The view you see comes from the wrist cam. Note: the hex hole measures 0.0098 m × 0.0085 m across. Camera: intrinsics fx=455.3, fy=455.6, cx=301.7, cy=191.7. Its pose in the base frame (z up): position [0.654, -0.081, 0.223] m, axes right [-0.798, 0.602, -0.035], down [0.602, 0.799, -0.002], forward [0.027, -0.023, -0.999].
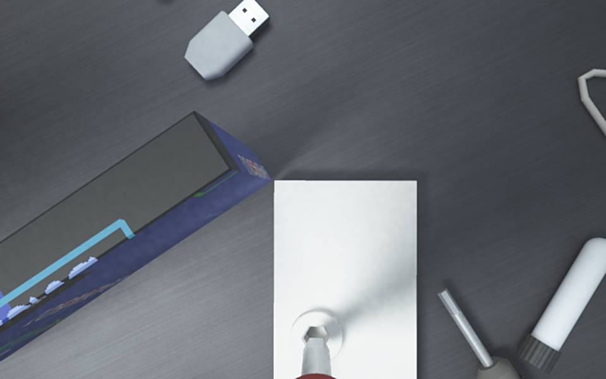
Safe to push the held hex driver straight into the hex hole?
Yes. It's lined up and straight, so slide it straight in.
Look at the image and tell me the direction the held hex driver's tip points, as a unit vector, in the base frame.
[0.00, 0.00, -1.00]
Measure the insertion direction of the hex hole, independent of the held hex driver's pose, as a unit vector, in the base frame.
[0.00, 0.00, -1.00]
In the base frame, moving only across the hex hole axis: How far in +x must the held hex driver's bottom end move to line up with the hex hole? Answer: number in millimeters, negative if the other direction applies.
-0.1
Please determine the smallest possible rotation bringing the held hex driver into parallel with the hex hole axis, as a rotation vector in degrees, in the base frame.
[0, 0, 0]
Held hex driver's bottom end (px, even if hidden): [316, 348]
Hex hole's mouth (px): [316, 338]
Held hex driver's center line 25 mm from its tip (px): [316, 378]
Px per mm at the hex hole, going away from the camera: 2.7
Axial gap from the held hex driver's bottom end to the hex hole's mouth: 10.8 mm
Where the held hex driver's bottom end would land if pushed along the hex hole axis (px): [316, 339]
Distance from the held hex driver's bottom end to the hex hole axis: 0.2 mm
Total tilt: 0 degrees
